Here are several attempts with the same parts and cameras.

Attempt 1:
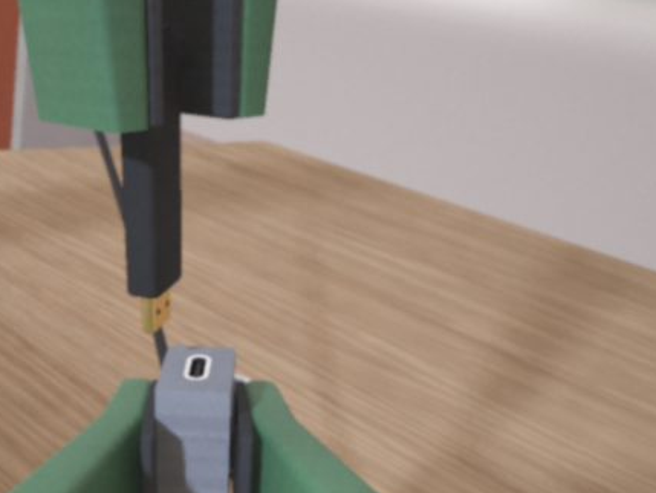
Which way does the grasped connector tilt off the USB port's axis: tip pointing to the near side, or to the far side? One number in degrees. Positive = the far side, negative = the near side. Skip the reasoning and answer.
+2

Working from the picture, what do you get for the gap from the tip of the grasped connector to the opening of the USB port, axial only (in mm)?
8

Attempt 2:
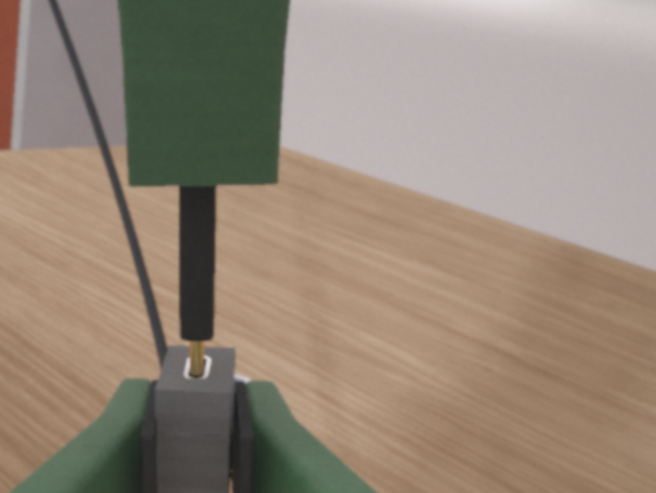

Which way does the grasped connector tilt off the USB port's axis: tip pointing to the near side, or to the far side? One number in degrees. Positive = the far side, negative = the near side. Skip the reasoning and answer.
-1

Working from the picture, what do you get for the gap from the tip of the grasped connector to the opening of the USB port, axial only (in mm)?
0

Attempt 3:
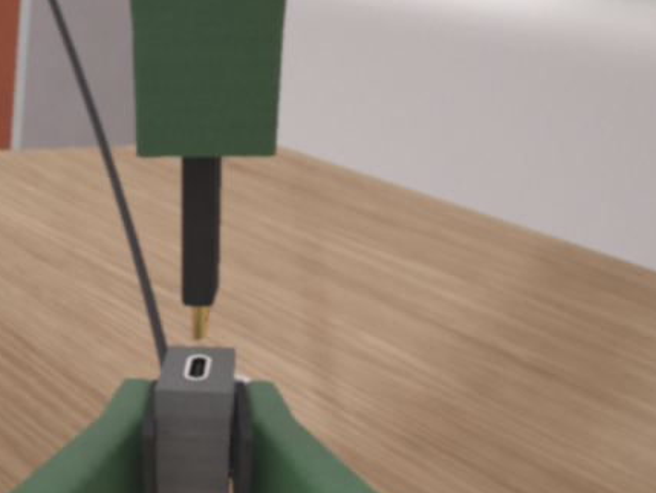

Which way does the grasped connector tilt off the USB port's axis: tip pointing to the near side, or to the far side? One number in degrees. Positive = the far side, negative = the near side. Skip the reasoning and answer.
0

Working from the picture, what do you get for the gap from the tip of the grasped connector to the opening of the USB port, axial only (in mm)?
3

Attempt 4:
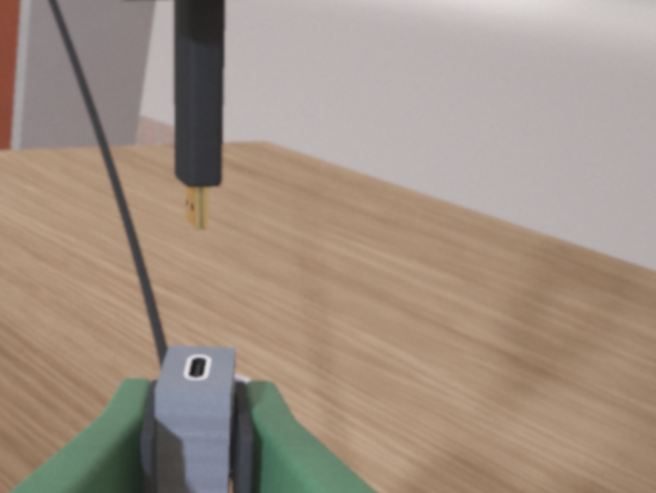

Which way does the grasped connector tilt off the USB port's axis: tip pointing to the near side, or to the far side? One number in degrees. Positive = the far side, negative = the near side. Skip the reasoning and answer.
-1

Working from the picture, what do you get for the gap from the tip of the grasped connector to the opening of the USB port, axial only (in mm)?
24

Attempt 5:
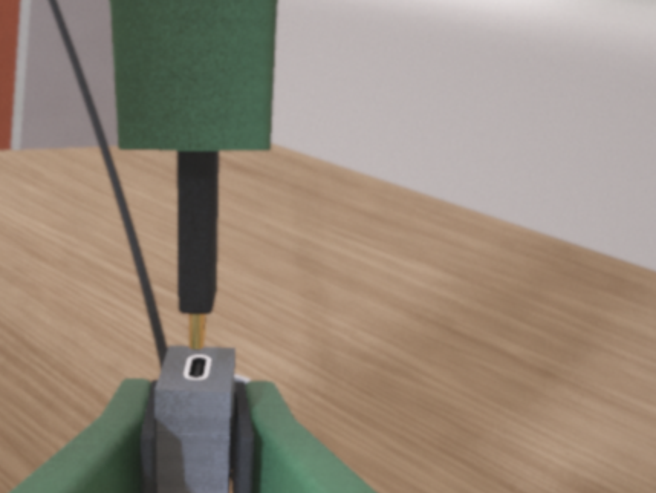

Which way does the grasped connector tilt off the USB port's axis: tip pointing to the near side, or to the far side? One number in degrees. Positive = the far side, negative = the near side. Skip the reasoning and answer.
0

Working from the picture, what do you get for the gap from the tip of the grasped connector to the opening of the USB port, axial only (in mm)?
5

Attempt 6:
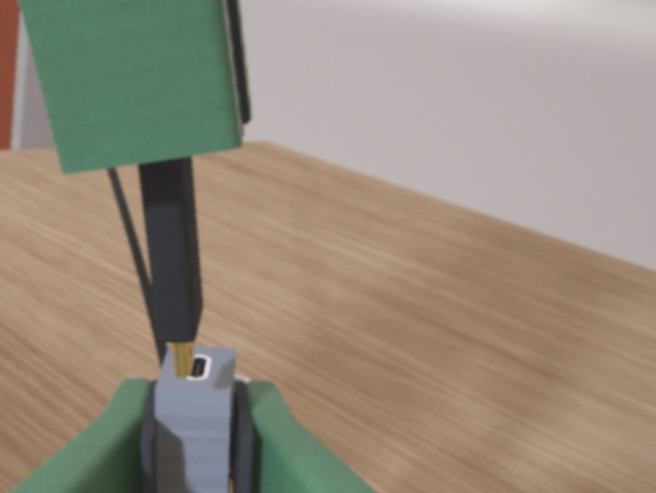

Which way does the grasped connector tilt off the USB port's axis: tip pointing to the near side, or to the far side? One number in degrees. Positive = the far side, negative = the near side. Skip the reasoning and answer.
+6

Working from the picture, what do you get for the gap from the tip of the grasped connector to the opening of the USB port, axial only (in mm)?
7

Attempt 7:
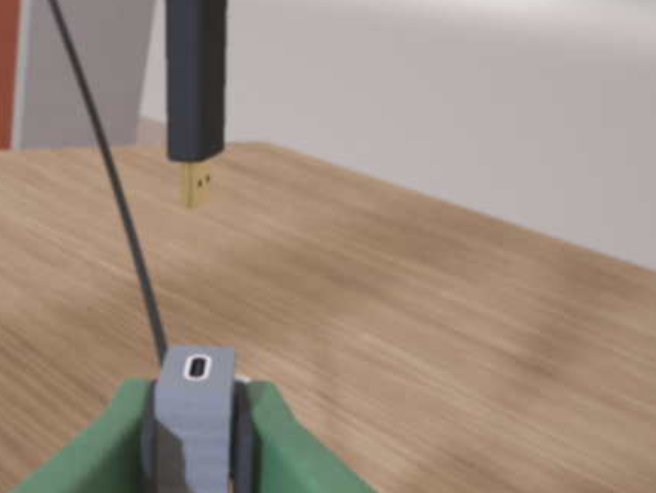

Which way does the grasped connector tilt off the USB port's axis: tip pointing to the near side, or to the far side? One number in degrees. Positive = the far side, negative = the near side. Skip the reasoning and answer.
+1

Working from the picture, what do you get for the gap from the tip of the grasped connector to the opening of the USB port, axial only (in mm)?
29

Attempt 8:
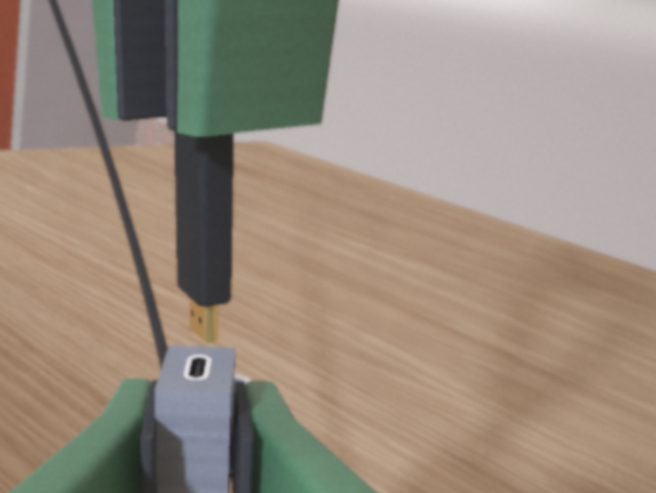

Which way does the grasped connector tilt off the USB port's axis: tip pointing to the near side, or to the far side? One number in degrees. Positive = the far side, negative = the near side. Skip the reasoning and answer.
0

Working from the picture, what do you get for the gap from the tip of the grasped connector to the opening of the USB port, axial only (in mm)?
8
